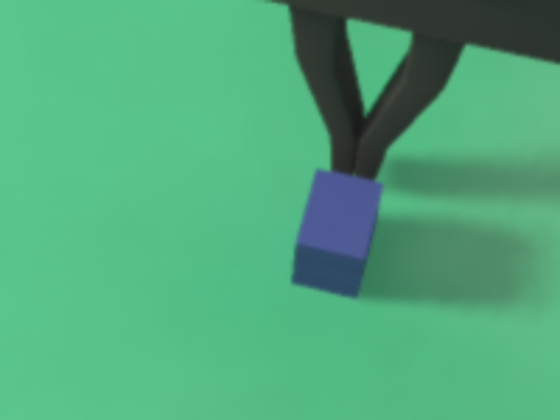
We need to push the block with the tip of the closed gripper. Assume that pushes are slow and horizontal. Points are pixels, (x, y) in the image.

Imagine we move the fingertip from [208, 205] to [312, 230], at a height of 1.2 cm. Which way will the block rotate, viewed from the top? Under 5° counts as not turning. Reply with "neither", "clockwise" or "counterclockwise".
neither
